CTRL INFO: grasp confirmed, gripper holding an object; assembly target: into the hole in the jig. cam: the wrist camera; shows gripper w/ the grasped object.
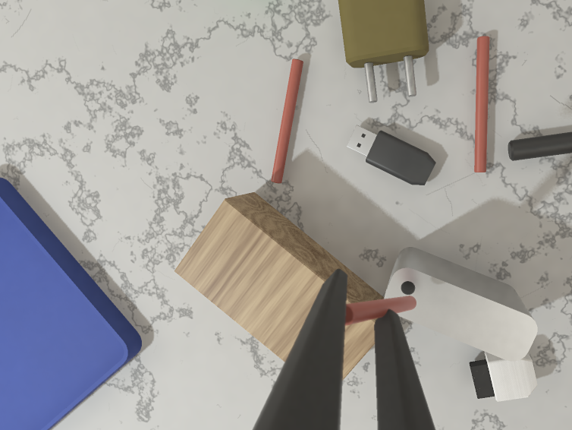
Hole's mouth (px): [408, 288]
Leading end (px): [409, 302]
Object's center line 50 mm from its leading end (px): [363, 311]
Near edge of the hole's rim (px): [408, 281]
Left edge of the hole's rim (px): [400, 286]
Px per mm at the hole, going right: 2.3
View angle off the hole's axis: 18°
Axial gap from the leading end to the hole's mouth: 11.6 mm
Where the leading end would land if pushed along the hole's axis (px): [411, 293]
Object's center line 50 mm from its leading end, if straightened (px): [403, 358]
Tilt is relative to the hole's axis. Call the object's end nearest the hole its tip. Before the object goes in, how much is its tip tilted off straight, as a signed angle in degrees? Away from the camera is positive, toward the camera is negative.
+14°
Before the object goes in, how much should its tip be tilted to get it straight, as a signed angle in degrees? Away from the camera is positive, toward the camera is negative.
-14°
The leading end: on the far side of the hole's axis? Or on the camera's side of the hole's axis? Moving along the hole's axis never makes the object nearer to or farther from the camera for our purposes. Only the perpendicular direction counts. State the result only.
Far side
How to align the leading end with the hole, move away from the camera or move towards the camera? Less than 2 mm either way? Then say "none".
Towards
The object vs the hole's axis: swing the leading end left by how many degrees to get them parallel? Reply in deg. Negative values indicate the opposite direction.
16
